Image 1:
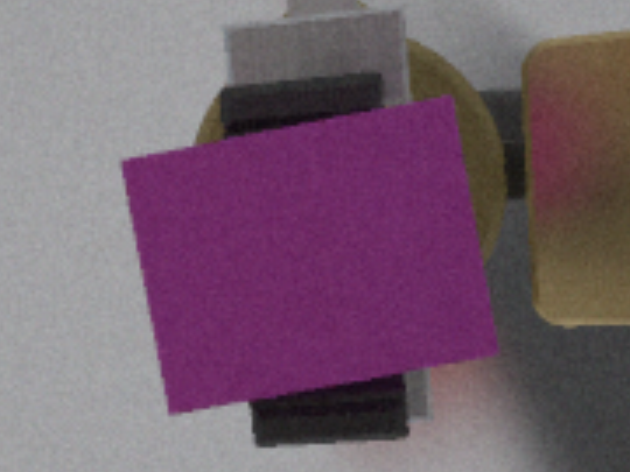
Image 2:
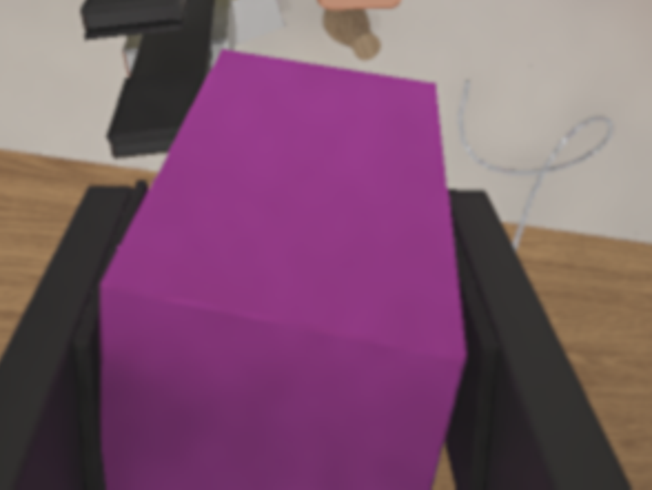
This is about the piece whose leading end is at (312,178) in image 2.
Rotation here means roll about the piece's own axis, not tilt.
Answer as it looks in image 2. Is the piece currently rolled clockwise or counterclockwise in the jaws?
clockwise
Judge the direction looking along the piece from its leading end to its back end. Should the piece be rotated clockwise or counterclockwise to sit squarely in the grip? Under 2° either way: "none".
clockwise
